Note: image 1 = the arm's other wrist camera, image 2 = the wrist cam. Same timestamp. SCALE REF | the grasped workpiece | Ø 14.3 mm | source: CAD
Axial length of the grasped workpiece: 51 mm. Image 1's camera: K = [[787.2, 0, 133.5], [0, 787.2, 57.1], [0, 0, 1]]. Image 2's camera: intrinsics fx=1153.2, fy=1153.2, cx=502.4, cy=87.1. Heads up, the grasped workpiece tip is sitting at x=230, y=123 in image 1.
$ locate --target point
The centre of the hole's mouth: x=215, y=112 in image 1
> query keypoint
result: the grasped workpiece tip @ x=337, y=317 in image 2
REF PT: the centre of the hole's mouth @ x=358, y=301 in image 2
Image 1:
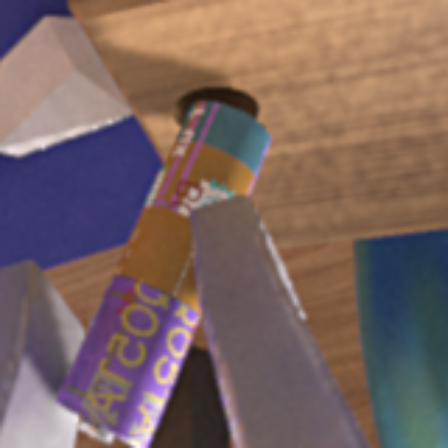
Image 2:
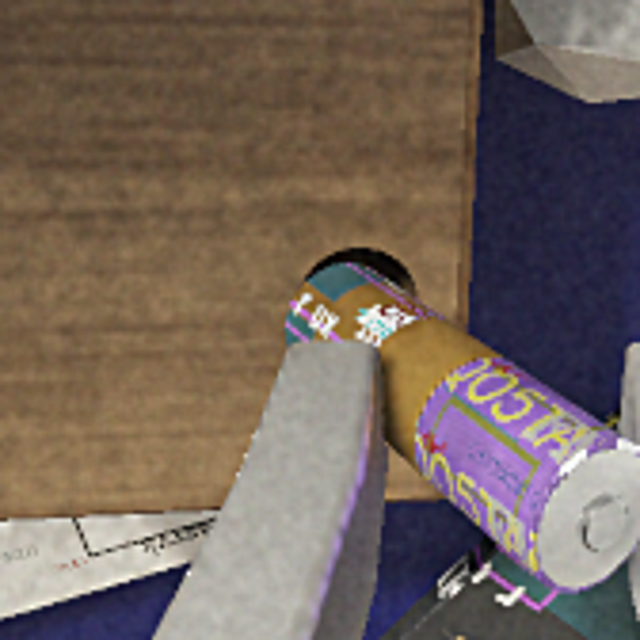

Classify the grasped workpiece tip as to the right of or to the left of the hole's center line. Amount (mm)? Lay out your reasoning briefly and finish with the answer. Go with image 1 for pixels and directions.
Tip at x=230, y=123, hole at x=215, y=112
Gap along the axis ≈ 3.1 mm
Pushed straight in, it lands at x=229, y=107
Its miss has a component of 14.6 px to the right
Scale that way ≈ 5.98 px/mm
Offset = 14.6 / 5.98 = 2.4 mm
Answer: right, 2.4 mm
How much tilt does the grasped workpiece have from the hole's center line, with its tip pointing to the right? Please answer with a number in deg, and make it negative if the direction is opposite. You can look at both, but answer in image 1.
25
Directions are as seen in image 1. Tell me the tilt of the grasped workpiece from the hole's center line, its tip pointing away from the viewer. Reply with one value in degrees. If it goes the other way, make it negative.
-10
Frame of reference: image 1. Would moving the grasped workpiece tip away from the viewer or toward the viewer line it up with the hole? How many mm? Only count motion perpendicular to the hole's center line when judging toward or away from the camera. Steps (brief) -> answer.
Image 1: tip at x=230, y=123, hole at x=215, y=112
Image 2: tip at x=337, y=317, hole at x=358, y=301
Let g be the gap along the axis, d the offset away from image 1's camera, and s the offset to the right in image 1
s ≈ 2.4 mm
In image 1 it looks 1.9 mm out along the axis: 0.82 g + 0.57 d - 0.01 s = 1.9
In image 2 it looks 1.7 mm out along the axis: 0.45 g - 0.86 d - 0.26 s = 1.7
Solving: g = 3.1 mm, d = -1.1 mm
Answer: away, 1.1 mm
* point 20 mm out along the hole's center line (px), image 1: x=220, y=219
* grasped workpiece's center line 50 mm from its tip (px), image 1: x=99, y=426
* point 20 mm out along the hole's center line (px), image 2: x=363, y=385
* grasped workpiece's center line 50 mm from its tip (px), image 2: x=597, y=518
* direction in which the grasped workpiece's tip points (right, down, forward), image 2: [-0.57, -0.19, 0.80]
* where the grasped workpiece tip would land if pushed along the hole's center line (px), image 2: x=337, y=306
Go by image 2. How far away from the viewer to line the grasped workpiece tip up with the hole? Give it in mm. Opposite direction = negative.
-0.4
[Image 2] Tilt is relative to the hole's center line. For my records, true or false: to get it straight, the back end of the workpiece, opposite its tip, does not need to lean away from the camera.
False
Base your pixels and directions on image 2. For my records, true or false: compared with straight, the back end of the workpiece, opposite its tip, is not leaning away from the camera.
True
